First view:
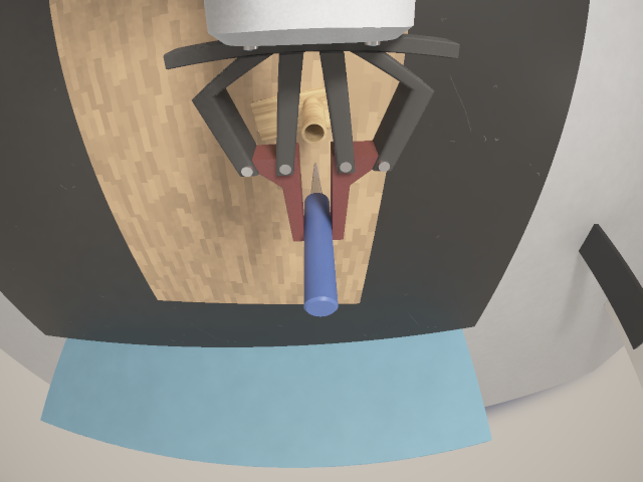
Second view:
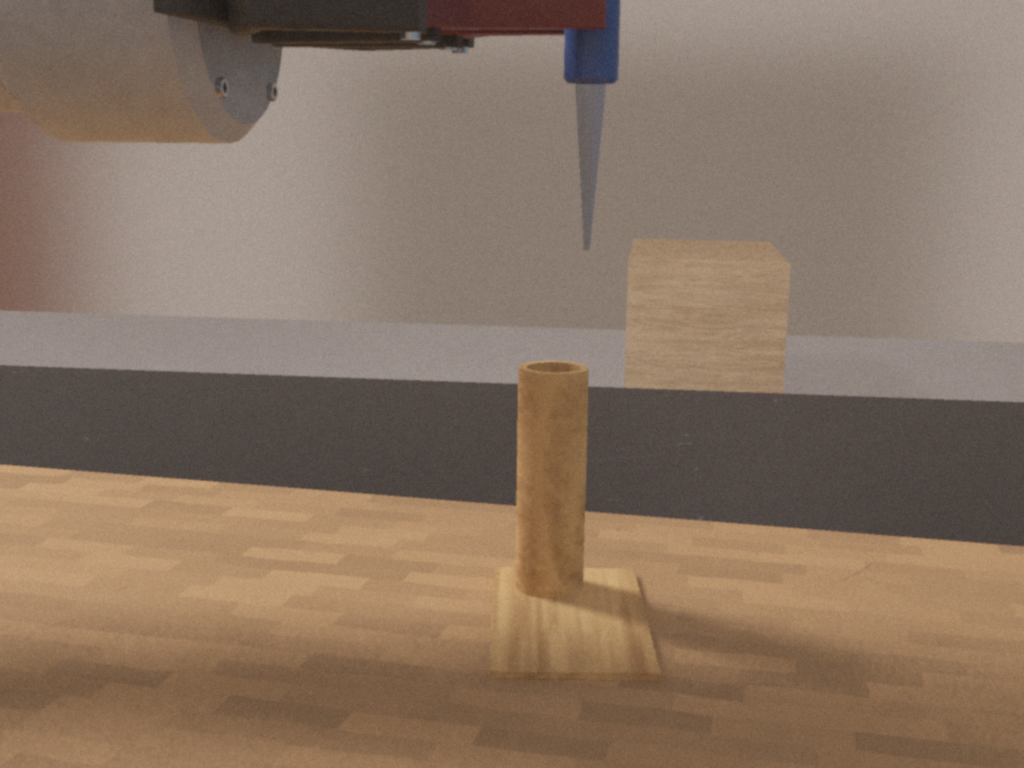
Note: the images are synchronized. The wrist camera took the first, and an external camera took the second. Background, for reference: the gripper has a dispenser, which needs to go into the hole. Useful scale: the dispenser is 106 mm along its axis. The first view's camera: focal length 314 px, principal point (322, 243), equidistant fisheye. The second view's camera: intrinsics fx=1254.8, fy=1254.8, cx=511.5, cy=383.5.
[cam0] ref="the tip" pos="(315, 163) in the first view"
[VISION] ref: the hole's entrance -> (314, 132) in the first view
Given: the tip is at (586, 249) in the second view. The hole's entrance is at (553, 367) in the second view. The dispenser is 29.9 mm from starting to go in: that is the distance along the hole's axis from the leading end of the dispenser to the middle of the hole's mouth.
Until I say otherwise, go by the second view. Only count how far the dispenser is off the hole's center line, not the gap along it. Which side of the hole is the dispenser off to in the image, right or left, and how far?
Right, 7.6 mm
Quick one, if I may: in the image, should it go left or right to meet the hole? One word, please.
left
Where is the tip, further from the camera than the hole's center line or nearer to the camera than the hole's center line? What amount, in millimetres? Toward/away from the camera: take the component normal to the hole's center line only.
Nearer, 1.0 mm
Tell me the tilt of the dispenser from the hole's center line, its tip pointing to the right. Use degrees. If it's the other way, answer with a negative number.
0.0
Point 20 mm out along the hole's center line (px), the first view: (314, 145)
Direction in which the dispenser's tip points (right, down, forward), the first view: [-0.04, -0.70, 0.71]
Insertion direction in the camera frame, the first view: [-0.04, -0.70, 0.71]
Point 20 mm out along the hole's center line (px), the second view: (555, 288)
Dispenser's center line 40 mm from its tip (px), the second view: (590, 82)
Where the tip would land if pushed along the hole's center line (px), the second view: (583, 368)
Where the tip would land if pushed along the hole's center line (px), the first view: (314, 142)
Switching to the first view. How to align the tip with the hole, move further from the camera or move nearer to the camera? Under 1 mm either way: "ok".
Nearer
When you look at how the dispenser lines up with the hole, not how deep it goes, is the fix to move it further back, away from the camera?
No
